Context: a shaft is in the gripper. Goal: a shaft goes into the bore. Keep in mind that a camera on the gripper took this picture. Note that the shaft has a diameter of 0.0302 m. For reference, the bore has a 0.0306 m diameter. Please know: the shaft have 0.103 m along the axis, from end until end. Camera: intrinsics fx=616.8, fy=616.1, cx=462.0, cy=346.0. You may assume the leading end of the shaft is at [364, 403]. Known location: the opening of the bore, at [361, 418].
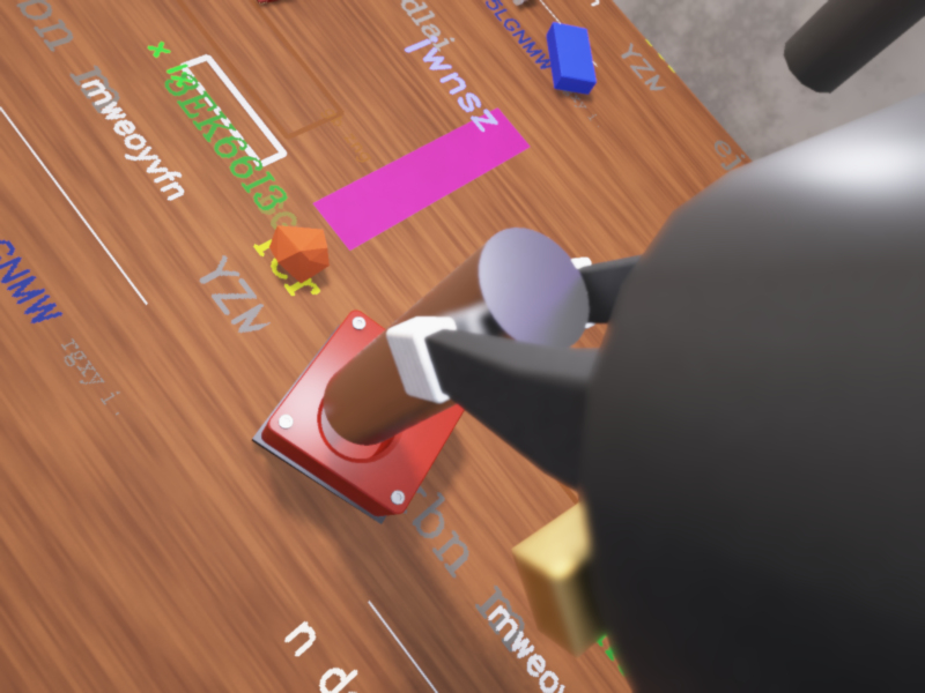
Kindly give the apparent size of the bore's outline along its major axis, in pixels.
78
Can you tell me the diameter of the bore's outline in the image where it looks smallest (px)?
76
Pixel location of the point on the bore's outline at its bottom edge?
[360, 458]
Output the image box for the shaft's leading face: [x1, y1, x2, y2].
[323, 363, 402, 445]
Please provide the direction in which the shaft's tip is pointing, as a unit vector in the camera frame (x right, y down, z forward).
[-0.50, 0.32, 0.80]
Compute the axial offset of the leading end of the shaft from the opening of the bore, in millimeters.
20.6
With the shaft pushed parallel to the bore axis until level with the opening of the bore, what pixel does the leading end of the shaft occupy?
[351, 413]
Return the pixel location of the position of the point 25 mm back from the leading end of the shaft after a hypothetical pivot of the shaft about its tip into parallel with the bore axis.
[382, 389]
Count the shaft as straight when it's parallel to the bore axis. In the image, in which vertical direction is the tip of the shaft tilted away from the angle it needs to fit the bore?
Down
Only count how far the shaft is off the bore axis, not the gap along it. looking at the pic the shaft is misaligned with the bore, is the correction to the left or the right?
to the right
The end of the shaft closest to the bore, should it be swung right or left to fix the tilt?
It should be swung right.
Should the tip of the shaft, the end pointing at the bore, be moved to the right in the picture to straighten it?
Yes
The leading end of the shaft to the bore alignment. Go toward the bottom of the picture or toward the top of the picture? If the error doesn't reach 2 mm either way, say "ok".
ok
